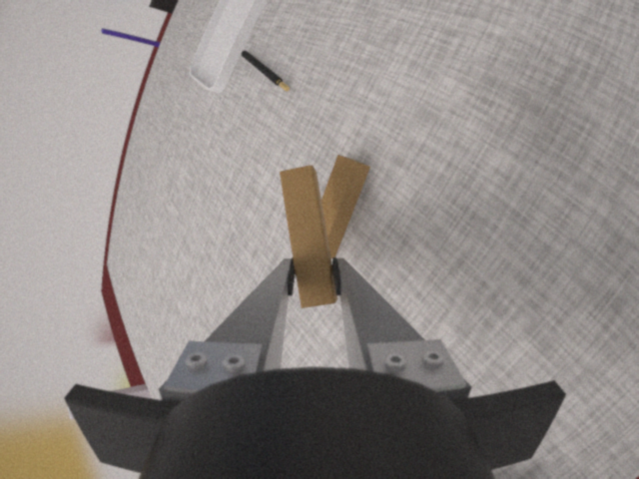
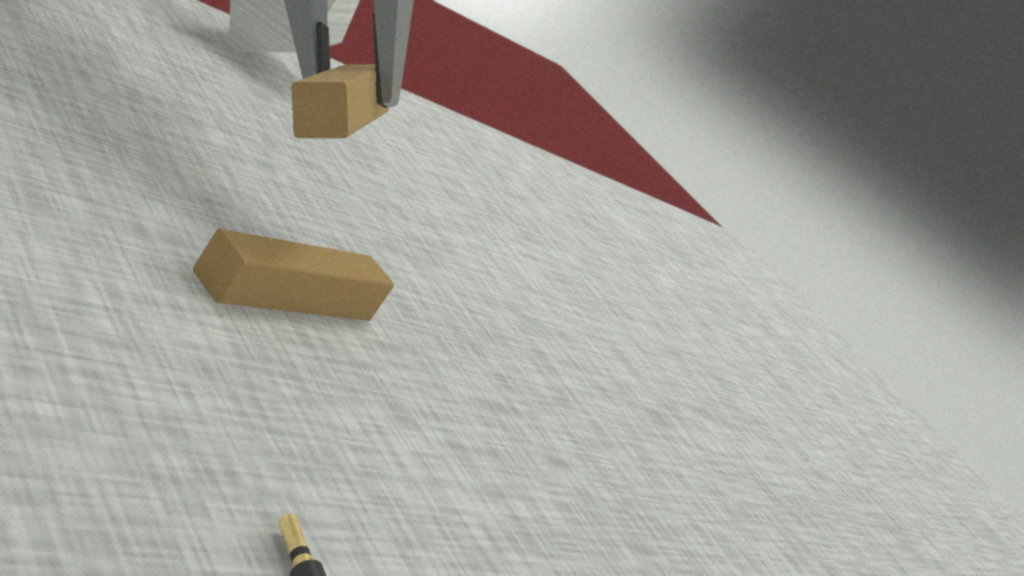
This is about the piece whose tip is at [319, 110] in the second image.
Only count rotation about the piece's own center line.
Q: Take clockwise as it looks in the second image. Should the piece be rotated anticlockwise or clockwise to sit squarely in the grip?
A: Anticlockwise

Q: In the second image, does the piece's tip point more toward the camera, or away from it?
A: Toward

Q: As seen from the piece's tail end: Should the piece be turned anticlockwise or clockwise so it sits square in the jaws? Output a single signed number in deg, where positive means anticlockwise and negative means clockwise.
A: -8

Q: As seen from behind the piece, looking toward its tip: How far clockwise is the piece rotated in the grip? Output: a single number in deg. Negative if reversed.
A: -8

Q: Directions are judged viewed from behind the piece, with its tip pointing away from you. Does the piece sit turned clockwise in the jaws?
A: No
